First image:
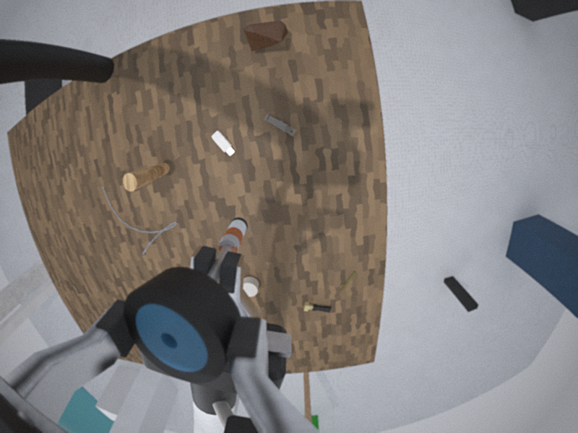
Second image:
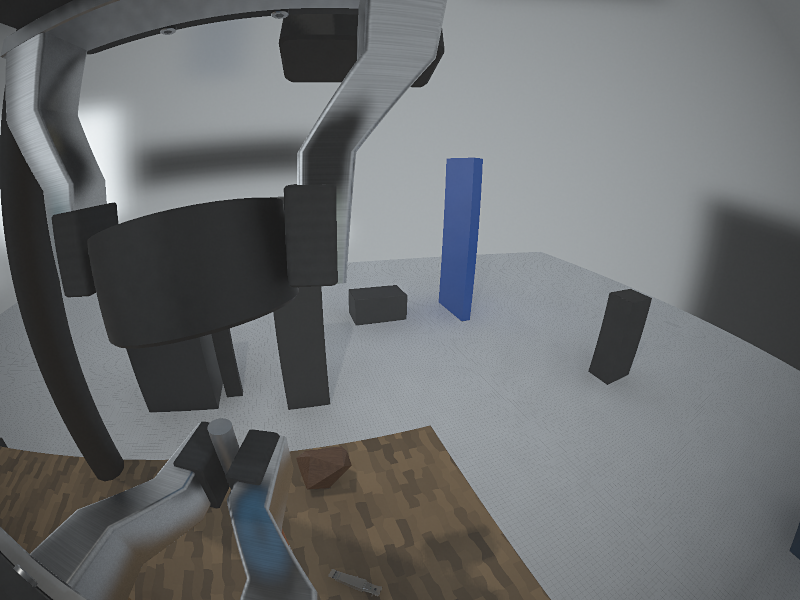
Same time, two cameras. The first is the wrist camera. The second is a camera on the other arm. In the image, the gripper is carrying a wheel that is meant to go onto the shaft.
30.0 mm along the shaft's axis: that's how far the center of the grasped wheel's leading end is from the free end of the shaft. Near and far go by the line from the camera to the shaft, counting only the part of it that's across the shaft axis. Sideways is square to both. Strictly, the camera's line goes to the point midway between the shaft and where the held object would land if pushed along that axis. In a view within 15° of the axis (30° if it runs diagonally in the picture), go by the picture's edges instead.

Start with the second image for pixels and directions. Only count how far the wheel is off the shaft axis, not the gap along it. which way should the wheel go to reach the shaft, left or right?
left
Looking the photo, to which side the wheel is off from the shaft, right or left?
Right
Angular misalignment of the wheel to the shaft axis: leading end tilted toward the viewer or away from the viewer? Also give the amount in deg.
toward, 11.3°
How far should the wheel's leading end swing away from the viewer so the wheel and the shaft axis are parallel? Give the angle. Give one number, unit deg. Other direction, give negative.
11.3
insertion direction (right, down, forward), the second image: [-0.02, 0.95, 0.31]
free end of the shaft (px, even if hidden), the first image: (210, 283)
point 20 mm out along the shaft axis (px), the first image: (199, 306)
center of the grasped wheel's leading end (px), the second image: (203, 314)
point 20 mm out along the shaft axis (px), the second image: (200, 360)
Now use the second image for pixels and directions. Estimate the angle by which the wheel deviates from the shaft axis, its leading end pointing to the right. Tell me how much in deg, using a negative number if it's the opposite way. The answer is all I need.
3.6
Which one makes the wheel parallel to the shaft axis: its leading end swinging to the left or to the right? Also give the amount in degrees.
left, 3.6°
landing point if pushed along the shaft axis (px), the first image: (211, 277)
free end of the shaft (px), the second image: (219, 426)
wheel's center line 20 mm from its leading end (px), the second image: (185, 227)
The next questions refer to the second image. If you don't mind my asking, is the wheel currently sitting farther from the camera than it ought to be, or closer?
farther
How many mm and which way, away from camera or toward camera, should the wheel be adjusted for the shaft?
3 mm toward the camera.
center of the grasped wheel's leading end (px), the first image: (194, 313)
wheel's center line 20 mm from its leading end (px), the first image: (170, 338)
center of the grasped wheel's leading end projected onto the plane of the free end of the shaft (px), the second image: (228, 416)
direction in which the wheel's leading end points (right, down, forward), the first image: [0.16, -0.15, 0.98]
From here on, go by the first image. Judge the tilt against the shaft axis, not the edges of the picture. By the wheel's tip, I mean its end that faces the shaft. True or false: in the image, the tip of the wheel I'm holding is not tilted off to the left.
True
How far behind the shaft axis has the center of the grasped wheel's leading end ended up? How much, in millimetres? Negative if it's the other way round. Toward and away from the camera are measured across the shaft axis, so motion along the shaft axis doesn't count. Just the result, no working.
-4
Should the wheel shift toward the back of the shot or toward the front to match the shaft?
Toward the back
